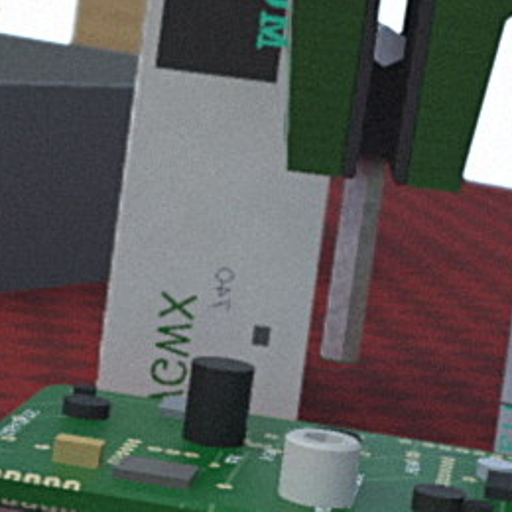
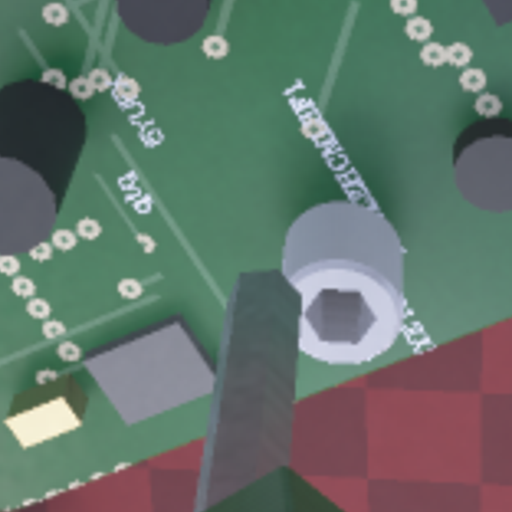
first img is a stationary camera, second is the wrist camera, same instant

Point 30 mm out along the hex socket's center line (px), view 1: (363, 149)
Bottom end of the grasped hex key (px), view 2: (265, 295)
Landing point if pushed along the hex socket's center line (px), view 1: (330, 421)
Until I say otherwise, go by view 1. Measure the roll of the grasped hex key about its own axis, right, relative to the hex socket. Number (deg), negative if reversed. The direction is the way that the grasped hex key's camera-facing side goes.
10
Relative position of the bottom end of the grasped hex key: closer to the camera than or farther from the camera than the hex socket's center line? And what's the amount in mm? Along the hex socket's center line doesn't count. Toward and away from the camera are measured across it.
7.9 mm farther
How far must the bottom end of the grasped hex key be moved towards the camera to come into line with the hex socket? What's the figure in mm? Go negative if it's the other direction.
7.9
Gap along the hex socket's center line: 6.8 mm
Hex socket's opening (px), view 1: (324, 437)
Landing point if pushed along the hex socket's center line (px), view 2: (274, 221)
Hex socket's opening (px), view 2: (339, 316)
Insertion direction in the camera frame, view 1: [-0.14, 0.99, 0.04]
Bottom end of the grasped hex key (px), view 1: (338, 359)
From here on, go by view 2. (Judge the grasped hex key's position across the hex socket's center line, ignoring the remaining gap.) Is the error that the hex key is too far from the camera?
No
